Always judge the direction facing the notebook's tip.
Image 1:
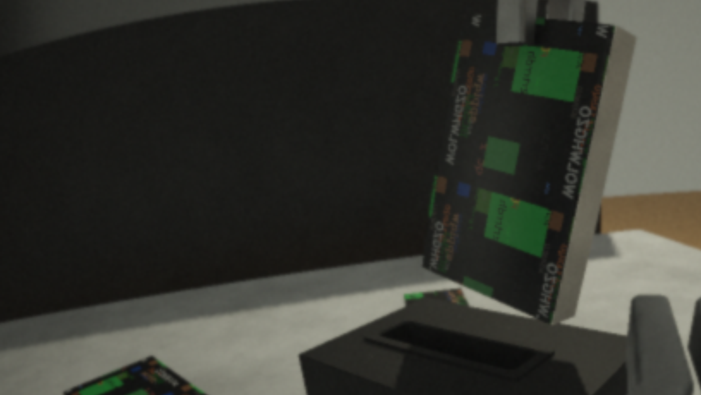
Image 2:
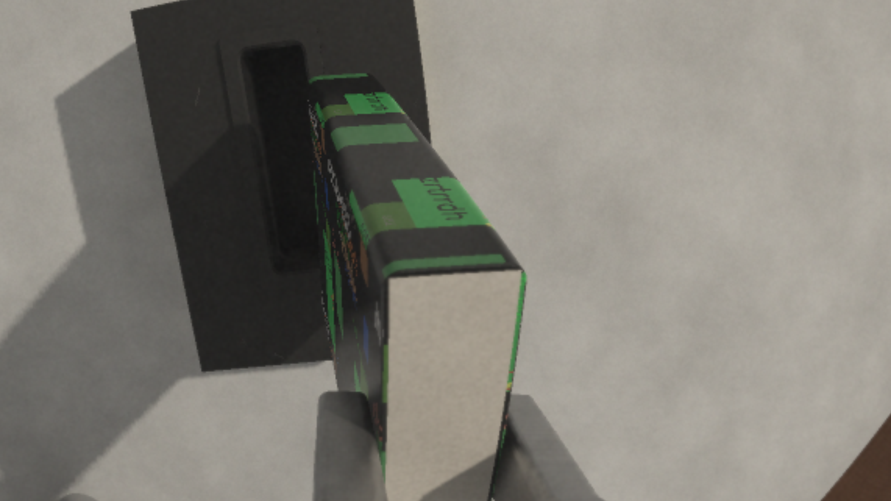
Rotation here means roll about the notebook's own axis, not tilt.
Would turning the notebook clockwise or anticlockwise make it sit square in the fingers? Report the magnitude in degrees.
Anticlockwise, 6°
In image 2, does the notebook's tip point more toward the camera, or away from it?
Away
